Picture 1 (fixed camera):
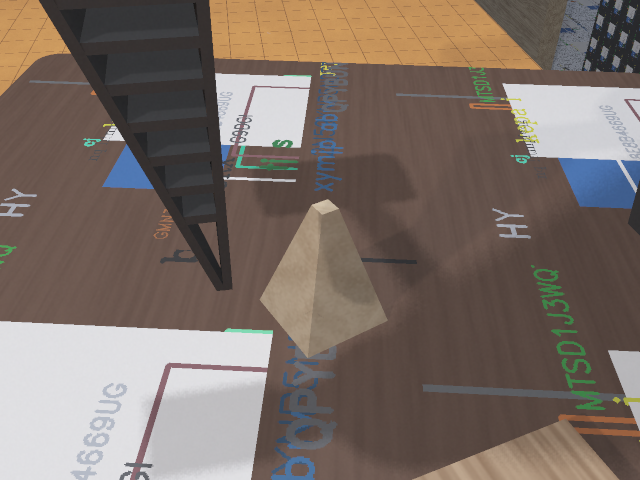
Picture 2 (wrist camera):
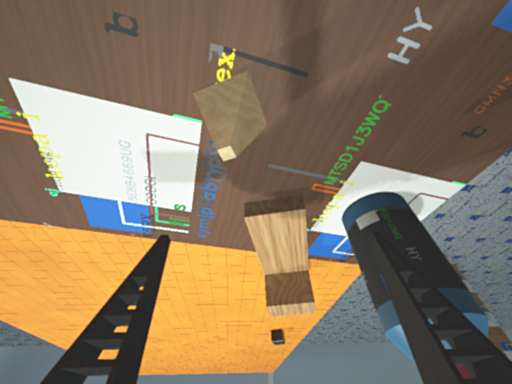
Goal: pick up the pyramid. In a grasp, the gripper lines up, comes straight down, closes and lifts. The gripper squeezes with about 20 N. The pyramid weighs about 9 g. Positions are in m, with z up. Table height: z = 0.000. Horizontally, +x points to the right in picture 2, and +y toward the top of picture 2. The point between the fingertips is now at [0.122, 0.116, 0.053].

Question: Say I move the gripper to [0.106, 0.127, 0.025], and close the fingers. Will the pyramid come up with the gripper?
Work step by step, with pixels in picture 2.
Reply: Open fingertips: [145, 183] and [327, 181]
Their height above the table: 0.025 m
Way in: clear.
Between the pads: nothing. They close 0.017 m to the side of it.
Answer: No

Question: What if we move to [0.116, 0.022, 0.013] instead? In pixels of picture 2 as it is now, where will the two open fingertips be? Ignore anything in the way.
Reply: [201, 260] and [309, 259]

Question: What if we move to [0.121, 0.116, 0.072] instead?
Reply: [155, 276] and [384, 271]

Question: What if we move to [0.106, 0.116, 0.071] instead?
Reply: [119, 274] and [348, 270]

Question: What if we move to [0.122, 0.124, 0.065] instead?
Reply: [157, 251] and [387, 248]

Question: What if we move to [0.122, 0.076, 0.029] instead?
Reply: [193, 242] and [336, 240]

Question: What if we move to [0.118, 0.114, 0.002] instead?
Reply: [183, 174] and [332, 173]

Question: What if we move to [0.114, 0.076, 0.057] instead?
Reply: [172, 282] and [336, 279]

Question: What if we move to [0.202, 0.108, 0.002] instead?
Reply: [308, 179] and [450, 178]
